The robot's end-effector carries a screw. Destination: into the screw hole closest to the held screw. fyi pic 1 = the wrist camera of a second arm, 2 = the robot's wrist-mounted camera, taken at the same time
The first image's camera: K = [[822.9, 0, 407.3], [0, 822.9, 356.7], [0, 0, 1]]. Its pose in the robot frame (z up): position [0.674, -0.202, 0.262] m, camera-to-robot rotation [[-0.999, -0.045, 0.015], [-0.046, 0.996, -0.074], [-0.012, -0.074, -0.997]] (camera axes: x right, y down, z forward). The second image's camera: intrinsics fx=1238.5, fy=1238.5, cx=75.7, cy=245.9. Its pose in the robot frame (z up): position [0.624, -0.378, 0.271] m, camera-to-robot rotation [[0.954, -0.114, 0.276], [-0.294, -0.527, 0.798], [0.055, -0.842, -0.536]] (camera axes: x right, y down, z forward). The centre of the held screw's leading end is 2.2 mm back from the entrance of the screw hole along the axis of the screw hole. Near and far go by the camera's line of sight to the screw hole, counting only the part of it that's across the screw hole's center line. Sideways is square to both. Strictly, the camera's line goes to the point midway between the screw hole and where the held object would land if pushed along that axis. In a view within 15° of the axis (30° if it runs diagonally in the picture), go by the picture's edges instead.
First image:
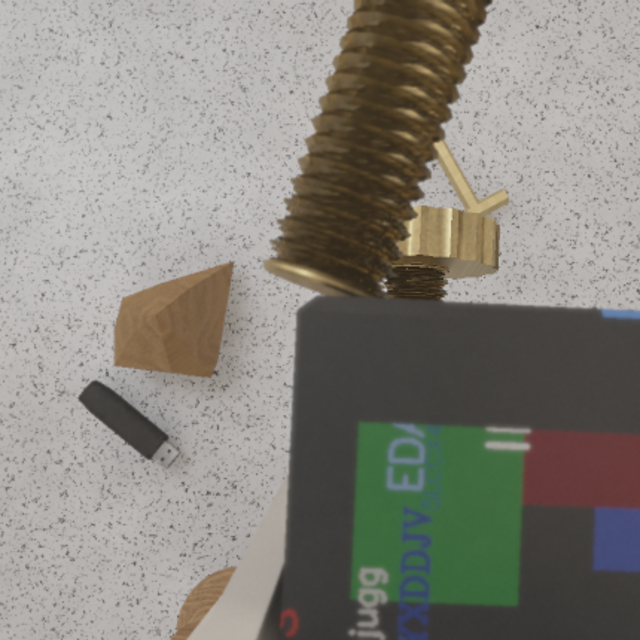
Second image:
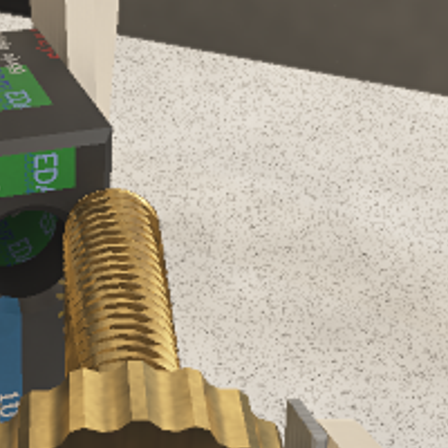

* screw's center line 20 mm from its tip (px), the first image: [377, 134]
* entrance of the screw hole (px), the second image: [29, 260]
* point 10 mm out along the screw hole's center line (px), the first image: [434, 239]
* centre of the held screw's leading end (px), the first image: [322, 290]
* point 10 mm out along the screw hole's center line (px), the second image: [46, 292]
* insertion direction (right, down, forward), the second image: [-0.30, -0.50, 0.82]
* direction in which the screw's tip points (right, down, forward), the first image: [-0.33, 0.94, -0.03]

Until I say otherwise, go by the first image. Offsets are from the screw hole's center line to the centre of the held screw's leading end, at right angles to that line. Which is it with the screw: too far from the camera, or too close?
Too close to the camera, 5 mm.

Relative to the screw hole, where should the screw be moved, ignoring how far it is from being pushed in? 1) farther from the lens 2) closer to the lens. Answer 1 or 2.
1
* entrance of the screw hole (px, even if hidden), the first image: [431, 317]
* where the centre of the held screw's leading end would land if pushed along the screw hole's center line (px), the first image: [321, 308]
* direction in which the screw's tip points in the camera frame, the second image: [-0.01, -0.50, 0.86]
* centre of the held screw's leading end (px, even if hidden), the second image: [111, 228]

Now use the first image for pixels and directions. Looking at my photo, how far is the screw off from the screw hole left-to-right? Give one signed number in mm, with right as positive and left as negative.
-14 mm

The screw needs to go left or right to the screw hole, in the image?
Right
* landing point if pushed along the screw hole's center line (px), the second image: [107, 221]
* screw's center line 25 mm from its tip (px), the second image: [118, 312]
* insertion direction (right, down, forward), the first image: [-0.05, 1.00, -0.04]

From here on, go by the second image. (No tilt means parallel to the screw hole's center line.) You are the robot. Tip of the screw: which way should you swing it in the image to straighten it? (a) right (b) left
b

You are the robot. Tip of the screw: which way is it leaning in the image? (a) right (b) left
a
